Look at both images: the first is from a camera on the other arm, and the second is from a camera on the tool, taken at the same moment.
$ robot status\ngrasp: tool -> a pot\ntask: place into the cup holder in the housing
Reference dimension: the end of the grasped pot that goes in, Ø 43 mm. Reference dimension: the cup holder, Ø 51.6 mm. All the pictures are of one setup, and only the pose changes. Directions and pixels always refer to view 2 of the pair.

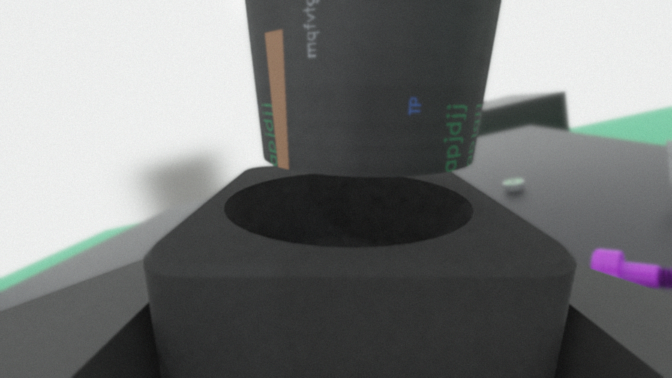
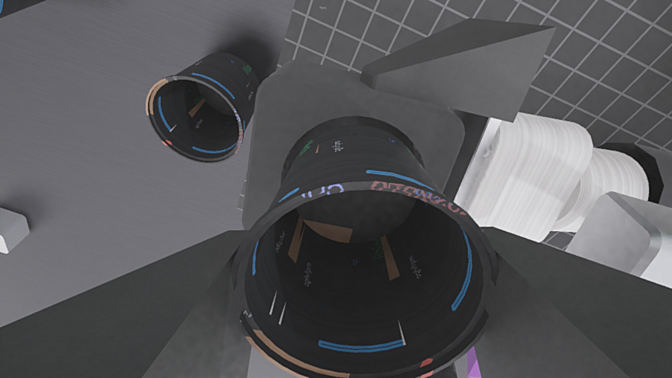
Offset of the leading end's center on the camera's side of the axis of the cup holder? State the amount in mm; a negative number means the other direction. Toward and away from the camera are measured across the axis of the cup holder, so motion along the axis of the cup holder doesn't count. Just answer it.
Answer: 4.0
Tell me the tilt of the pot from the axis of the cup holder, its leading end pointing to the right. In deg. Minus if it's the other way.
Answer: 0
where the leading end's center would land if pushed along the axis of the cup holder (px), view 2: (353, 177)
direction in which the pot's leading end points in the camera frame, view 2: [0.01, -0.44, 0.90]

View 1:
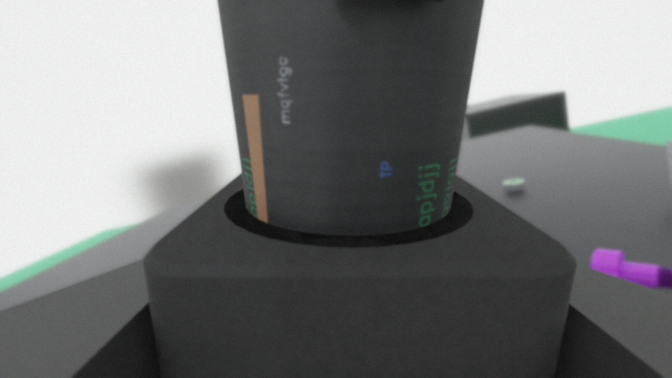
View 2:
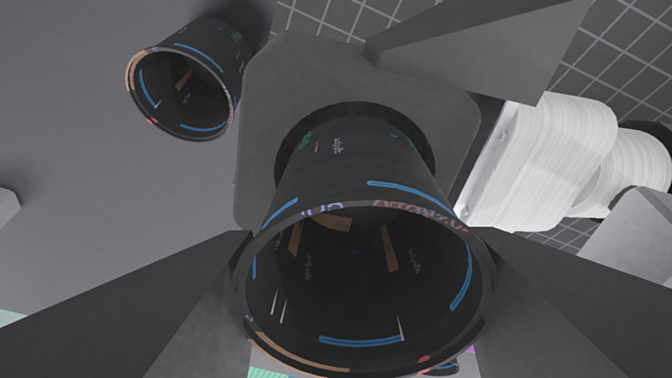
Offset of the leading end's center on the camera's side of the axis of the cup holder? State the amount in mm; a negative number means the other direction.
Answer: 0.0
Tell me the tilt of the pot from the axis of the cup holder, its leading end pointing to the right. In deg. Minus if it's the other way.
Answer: 0
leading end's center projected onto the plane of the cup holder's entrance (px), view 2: (354, 179)
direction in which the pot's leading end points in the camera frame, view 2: [0.01, -0.53, 0.85]

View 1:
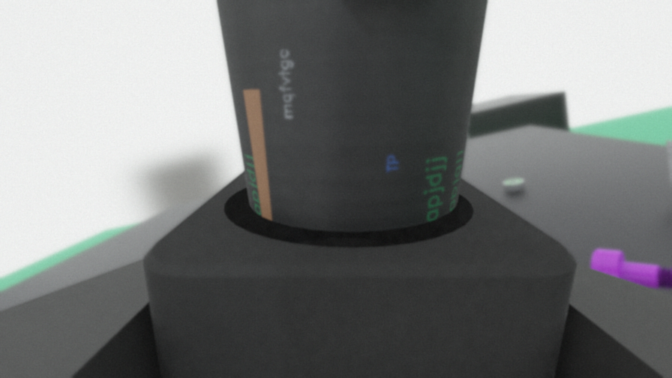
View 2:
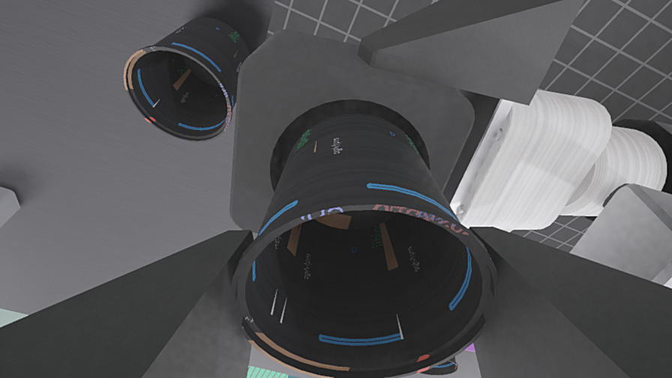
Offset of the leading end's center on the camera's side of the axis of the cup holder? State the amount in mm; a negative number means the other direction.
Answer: 0.6
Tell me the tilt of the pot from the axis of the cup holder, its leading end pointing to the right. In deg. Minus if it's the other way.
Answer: 0
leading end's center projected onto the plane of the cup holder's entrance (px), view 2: (353, 175)
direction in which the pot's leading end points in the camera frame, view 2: [0.00, -0.55, 0.83]

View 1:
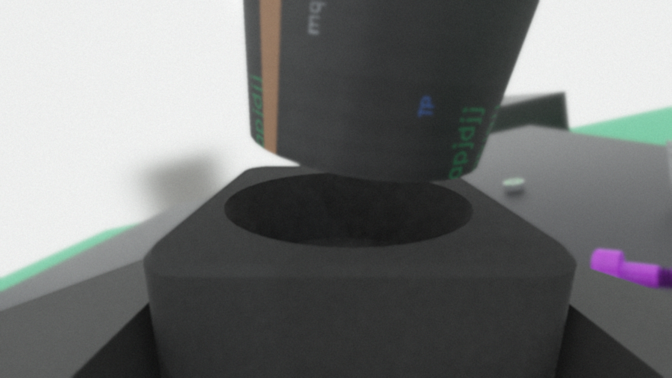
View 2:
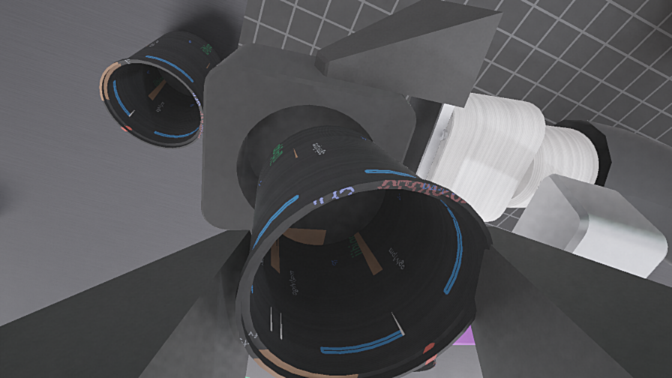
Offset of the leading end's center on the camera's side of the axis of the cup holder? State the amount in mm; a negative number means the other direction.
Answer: 1.9
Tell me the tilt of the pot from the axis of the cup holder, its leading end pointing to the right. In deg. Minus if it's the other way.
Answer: -10
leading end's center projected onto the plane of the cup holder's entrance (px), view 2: (324, 170)
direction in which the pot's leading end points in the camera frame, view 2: [-0.21, -0.43, 0.88]

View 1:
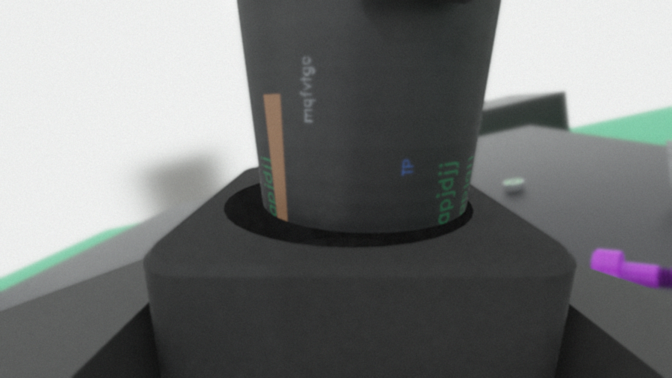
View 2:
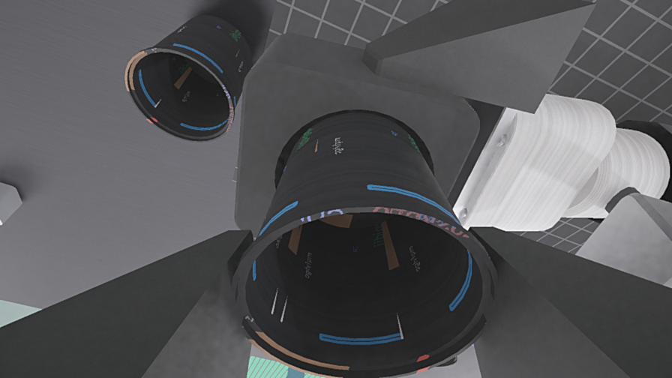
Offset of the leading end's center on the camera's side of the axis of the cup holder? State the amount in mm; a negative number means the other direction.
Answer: 3.4
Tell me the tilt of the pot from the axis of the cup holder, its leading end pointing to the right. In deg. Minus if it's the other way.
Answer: 0
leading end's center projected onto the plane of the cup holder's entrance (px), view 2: (354, 176)
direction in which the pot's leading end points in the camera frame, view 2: [0.01, -0.56, 0.83]
